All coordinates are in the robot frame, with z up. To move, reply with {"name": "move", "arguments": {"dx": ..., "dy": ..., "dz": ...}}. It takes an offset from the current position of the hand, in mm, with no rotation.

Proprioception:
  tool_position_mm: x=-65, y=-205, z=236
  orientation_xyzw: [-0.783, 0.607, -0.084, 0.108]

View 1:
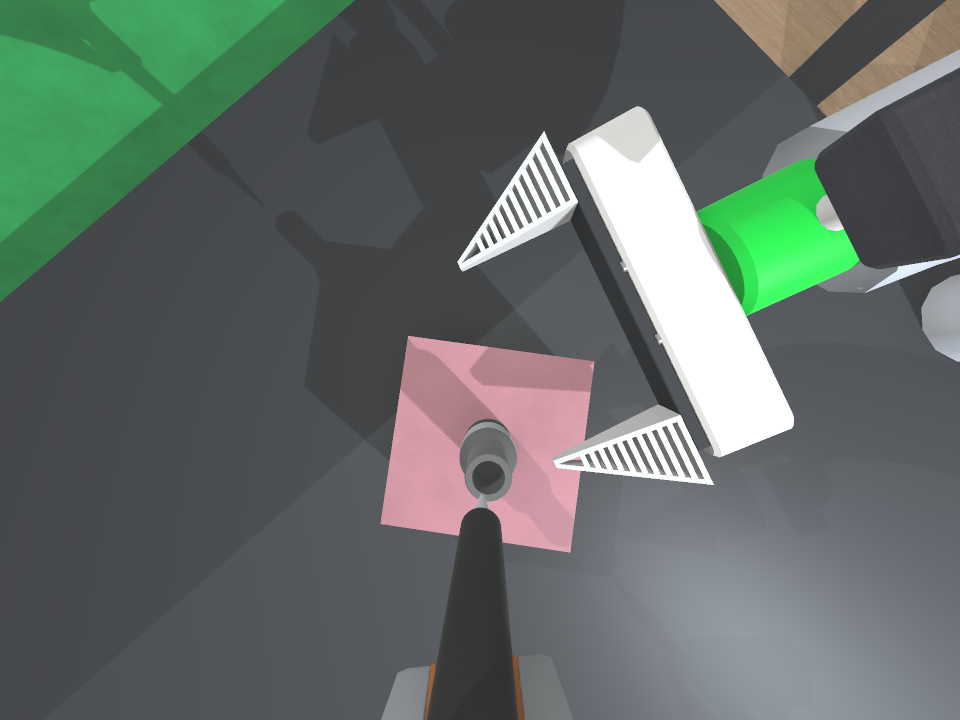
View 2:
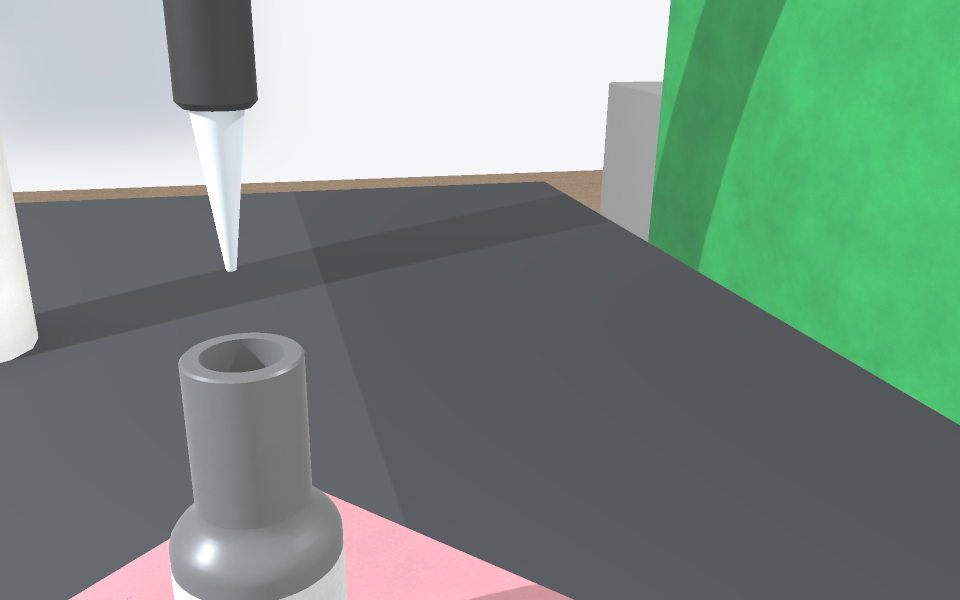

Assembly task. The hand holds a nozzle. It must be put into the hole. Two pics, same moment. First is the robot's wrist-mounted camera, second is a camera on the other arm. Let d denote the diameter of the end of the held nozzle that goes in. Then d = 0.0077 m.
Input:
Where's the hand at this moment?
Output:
x=-65, y=-205, z=236
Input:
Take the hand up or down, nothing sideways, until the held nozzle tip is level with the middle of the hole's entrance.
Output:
{"name": "move", "arguments": {"dx": 0, "dy": 0, "dz": -13}}
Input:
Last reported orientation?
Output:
[-0.783, 0.607, -0.084, 0.108]
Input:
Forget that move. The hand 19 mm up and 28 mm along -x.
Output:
{"name": "move", "arguments": {"dx": -28, "dy": 0, "dz": 19}}
